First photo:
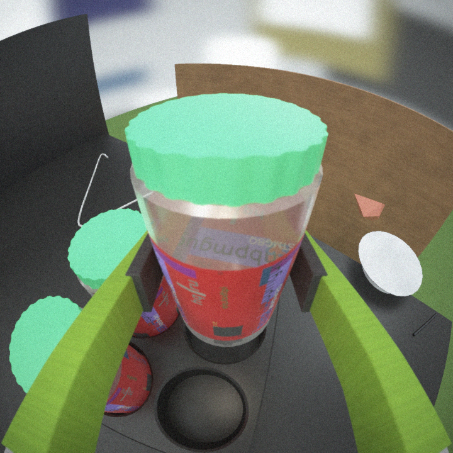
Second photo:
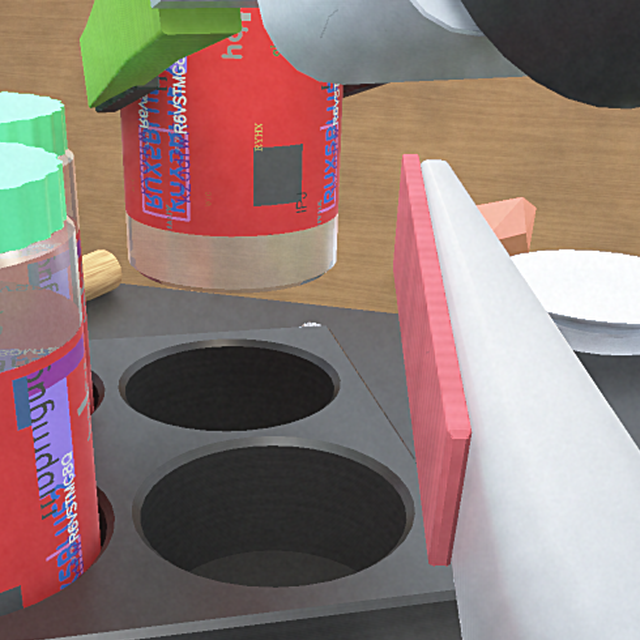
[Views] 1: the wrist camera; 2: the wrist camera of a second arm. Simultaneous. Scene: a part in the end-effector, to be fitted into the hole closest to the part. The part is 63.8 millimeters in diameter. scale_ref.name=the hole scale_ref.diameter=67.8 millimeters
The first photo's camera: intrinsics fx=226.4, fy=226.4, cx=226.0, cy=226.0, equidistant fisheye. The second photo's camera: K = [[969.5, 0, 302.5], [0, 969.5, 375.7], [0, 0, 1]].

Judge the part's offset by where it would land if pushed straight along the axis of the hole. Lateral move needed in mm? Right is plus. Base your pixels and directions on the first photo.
-1.7 mm

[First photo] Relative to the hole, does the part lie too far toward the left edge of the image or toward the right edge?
It lies too far toward the right edge.

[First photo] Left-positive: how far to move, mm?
1.7 mm
